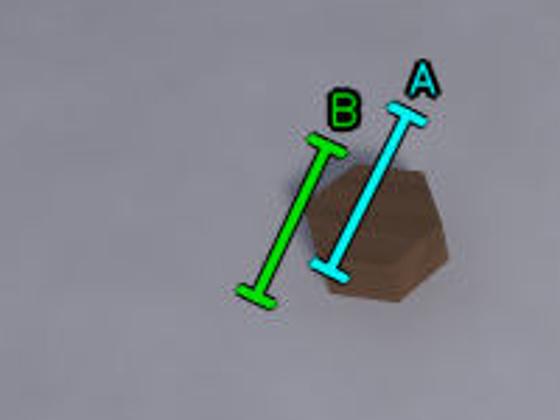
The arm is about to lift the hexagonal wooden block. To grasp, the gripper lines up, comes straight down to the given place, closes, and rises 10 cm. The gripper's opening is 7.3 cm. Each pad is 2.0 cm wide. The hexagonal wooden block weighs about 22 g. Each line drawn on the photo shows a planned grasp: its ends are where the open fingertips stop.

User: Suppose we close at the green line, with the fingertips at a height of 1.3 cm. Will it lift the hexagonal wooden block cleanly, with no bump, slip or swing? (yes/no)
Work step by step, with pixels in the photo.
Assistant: Open fingertips: [256, 297] and [327, 146]
Way in: clear.
The fingers overlap it by 0.9 cm from their tips.
They only catch its edge, so the first finger pushes it aside.
Answer: no
